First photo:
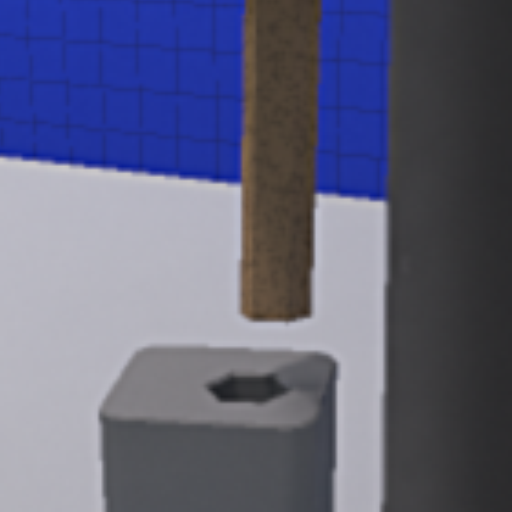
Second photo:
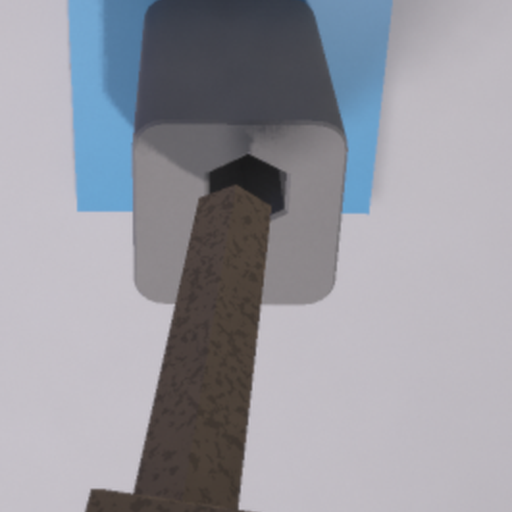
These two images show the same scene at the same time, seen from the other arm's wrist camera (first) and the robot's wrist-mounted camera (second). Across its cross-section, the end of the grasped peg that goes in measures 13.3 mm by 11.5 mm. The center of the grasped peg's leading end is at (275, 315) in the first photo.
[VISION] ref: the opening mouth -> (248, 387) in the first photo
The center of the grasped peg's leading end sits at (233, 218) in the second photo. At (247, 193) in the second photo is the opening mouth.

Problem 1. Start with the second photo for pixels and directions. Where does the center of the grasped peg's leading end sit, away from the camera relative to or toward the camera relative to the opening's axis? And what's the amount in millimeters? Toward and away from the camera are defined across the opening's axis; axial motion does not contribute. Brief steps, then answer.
The second photo: tip at (233, 218), opening at (247, 193)
The first photo: tip at (275, 315), opening at (248, 387)
Let g be the gap along the axis, d the offset away from the second photo's camera, and s the offset to the right in the second photo
s ≈ -2.5 mm
In the second photo it looks 3.8 mm out along the axis: 0.6 g + 0.8 d + 0.01 s = 3.8
In the first photo it looks 12.8 mm out along the axis: 0.92 g + 0.03 d - 0.38 s = 12.8
Solving: g = 13.0 mm, d = -5.0 mm
Answer: Toward, 5.0 mm
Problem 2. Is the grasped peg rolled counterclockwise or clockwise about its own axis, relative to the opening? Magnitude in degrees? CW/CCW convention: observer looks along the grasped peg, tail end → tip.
Clockwise, 1°
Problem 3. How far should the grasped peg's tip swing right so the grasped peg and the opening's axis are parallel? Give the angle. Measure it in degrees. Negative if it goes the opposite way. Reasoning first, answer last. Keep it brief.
Tip at (233, 218)
50 mm back along its center line: (188, 493)
If it were straight, that would be at (251, 497)
The difference has a component of 62.8 px left
At about 8.82 px/mm, that's 62.8 / 8.82 = 7.1 mm
Its tail end leans asin(7.1 / 50) = 8° that way, so its tip points right
Answer: -8
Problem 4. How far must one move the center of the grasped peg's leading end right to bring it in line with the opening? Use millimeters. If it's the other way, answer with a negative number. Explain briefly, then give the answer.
Tip at (233, 218), opening at (247, 193)
Gap along the axis ≈ 12.9 mm
Pushed straight in, it lands at (230, 171)
Its miss has a component of 14.8 px left
Scale that way ≈ 5.83 px/mm
Offset = 14.8 / 5.83 = 2.5 mm
Answer: 2.5
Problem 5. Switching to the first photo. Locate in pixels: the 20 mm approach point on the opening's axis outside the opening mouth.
(247, 282)
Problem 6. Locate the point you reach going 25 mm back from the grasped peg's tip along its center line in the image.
(278, 174)
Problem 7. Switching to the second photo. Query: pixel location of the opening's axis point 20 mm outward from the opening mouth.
(254, 271)
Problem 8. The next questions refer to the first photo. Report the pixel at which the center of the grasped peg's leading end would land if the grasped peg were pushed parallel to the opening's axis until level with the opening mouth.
(275, 382)
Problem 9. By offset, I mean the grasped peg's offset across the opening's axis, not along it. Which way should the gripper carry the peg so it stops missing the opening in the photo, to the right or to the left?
It should carry it to the left.
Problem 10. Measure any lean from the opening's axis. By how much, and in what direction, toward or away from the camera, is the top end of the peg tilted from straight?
8° away from the camera
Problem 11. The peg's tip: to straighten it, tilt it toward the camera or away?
Away, by 8°.
